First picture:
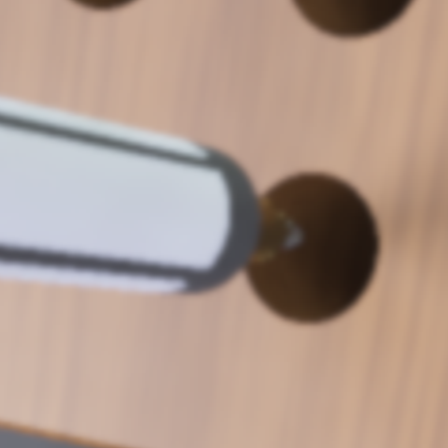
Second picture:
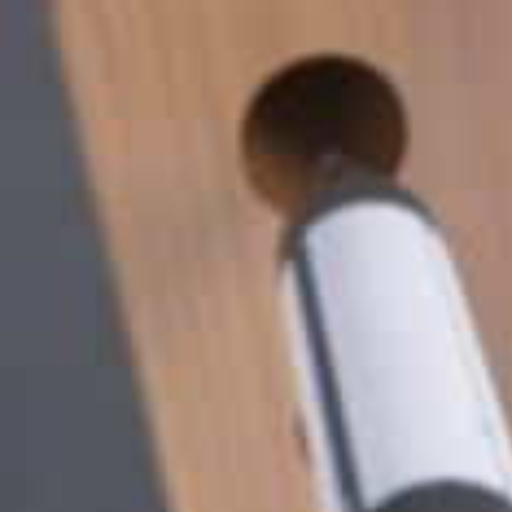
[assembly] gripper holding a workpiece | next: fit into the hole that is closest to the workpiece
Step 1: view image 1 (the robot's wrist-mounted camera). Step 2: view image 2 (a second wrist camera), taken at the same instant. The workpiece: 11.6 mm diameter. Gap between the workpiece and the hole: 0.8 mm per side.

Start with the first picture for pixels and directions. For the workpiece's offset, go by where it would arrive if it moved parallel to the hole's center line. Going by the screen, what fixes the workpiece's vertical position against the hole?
Bring it lower
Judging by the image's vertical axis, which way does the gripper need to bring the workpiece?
Down
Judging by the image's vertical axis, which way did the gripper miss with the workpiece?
Up
